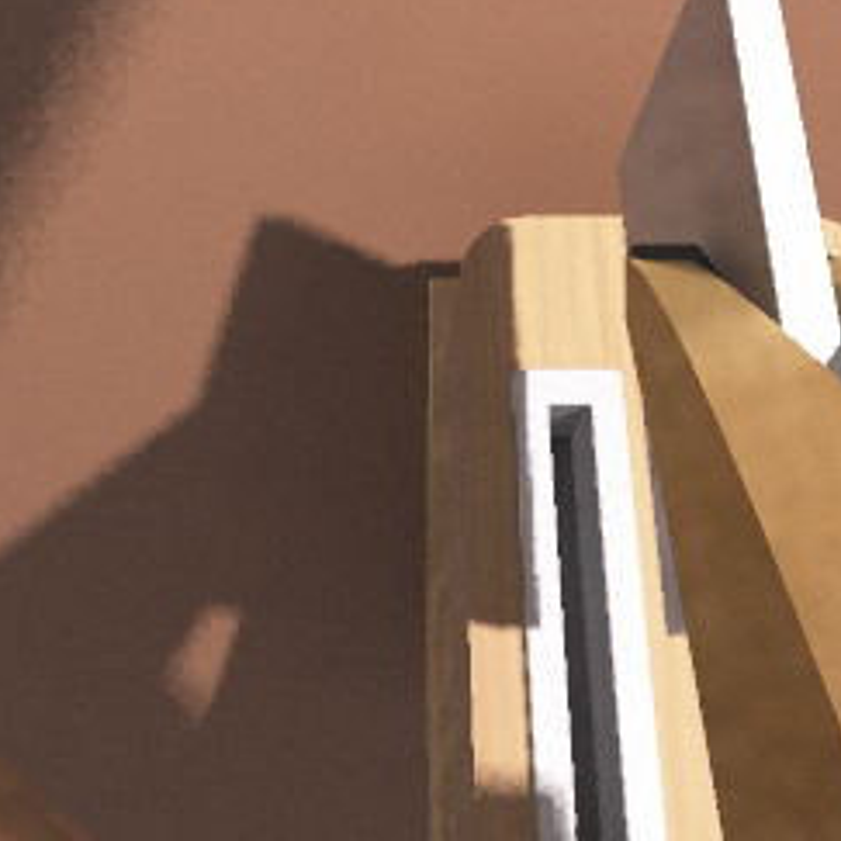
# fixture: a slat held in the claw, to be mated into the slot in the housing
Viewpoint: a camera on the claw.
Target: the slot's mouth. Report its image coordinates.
(586, 621)

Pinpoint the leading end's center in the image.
(658, 378)

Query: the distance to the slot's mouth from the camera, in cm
22.6 cm

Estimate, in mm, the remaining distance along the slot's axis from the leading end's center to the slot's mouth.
Unclear when looking along the axis: about 26 to 50 mm. A side view would settle it.

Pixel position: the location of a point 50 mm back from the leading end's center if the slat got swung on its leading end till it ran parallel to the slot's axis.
(746, 266)

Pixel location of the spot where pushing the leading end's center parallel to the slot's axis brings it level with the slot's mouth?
(612, 437)

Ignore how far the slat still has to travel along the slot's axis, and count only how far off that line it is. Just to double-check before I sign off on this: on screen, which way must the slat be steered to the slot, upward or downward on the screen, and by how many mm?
Downward, 24.0 mm

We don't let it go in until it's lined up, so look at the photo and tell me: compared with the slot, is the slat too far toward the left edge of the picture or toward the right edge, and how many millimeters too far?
Toward the right edge, 6.2 mm

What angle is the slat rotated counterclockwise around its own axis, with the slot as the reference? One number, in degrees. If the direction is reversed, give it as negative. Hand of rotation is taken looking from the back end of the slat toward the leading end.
0
